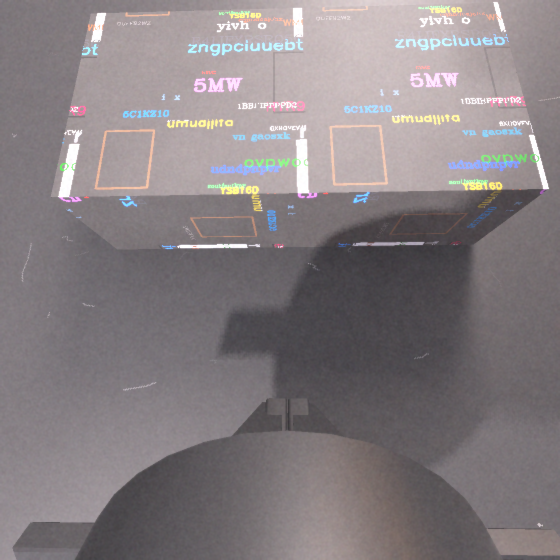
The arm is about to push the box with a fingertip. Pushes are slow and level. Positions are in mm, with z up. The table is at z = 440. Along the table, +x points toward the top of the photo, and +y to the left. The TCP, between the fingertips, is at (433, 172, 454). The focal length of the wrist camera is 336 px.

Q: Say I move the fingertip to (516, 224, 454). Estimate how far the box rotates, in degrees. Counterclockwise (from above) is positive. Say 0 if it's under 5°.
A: -13
